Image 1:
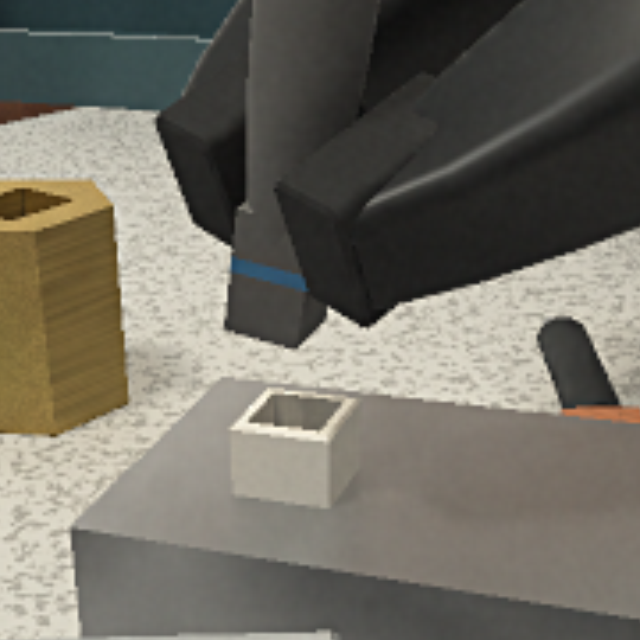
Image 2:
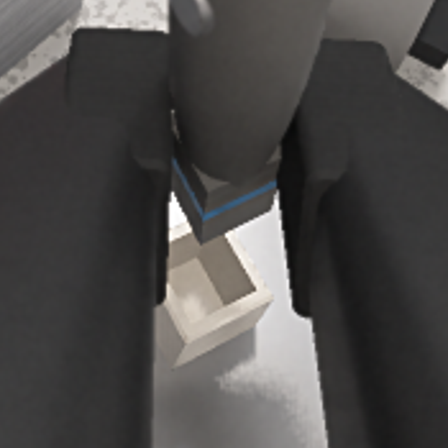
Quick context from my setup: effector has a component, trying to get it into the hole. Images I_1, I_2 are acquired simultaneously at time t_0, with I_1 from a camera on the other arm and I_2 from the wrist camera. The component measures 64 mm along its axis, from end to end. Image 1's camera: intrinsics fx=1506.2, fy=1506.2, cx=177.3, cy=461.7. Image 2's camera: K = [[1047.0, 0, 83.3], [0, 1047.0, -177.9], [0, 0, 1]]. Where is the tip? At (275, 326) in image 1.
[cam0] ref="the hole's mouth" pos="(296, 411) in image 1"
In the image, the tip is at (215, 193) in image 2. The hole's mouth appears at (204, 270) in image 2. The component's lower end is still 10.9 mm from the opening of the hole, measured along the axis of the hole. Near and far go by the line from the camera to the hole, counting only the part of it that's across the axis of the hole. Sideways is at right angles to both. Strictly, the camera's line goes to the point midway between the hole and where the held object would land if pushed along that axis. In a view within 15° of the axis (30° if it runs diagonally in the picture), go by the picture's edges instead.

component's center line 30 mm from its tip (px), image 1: (311, 34)
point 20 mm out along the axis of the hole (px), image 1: (291, 231)
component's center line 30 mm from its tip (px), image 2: (239, 41)
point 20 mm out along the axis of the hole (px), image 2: (249, 184)
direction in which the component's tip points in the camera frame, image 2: [0.03, 0.67, 0.75]
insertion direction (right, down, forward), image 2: [-0.13, 0.70, 0.71]
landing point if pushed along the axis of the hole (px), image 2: (193, 238)
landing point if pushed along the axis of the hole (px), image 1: (278, 423)
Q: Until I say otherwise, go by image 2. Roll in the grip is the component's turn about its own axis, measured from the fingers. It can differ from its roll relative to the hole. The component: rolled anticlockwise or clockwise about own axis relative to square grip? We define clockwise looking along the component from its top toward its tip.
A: anticlockwise
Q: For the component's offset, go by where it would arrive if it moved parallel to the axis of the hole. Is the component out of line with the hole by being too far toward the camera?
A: No
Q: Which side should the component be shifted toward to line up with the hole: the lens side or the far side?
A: the lens side
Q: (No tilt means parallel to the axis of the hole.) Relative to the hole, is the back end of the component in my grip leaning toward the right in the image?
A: No
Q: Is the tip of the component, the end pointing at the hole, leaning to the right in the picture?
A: Yes
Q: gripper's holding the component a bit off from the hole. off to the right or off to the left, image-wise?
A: to the left
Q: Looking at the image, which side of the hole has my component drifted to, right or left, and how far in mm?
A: Left, 2.4 mm
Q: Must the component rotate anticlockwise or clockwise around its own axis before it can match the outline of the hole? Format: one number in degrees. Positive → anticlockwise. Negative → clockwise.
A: 2
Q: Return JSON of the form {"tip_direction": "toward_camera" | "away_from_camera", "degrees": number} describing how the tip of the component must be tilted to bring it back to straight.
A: {"tip_direction": "toward_camera", "degrees": 7}
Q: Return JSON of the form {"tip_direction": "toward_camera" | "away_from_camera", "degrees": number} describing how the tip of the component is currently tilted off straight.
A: {"tip_direction": "away_from_camera", "degrees": 7}
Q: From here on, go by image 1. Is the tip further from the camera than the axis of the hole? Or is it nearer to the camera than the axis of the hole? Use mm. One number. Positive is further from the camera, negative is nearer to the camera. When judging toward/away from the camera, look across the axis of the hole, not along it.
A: -2.9
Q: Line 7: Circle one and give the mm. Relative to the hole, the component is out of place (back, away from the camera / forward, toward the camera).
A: Forward, toward the camera, 2.9 mm
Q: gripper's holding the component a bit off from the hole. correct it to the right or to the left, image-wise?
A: to the right
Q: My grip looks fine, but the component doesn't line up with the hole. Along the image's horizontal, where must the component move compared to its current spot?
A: To the right of it.
